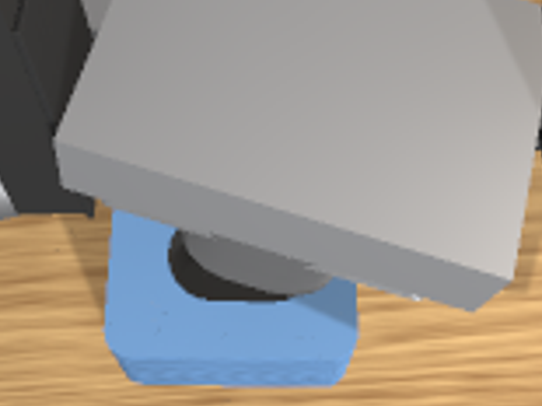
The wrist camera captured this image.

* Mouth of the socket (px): [244, 254]
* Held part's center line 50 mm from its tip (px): [302, 129]
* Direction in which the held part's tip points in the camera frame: [-0.10, 0.36, 0.93]
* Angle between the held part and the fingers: 17°
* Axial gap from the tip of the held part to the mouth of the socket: 5.7 mm
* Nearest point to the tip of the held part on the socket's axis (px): [244, 244]
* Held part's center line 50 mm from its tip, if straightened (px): [256, 127]
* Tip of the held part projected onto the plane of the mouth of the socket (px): [257, 261]
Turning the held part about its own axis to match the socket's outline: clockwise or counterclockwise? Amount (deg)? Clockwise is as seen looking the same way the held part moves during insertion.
Counterclockwise, 15°
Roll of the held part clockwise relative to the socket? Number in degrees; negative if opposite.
15
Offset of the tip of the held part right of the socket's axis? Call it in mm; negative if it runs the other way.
2.7
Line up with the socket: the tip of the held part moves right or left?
Left
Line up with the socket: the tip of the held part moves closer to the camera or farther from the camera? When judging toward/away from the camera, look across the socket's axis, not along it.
Farther
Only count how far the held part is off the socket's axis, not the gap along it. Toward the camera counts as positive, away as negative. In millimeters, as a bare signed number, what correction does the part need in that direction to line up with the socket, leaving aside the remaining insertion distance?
-1.6
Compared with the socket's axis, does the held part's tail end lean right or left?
Right
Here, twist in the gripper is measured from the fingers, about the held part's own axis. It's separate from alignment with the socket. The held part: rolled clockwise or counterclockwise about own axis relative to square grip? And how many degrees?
Clockwise, 16°
